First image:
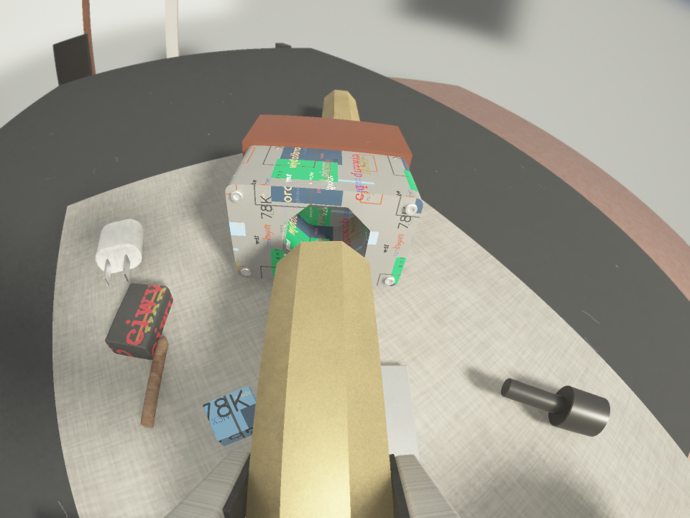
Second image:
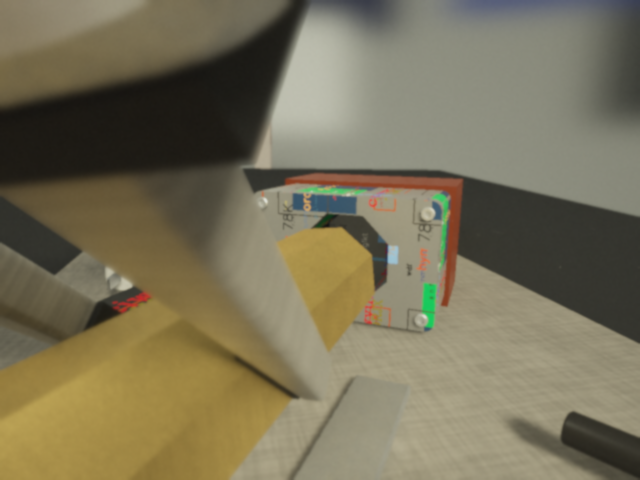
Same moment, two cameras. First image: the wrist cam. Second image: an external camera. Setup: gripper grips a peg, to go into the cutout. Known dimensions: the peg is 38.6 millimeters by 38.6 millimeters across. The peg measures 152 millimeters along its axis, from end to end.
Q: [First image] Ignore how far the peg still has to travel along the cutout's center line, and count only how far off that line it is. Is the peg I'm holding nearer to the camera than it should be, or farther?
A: It's farther than it should be.

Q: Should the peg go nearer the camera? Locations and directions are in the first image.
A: Yes
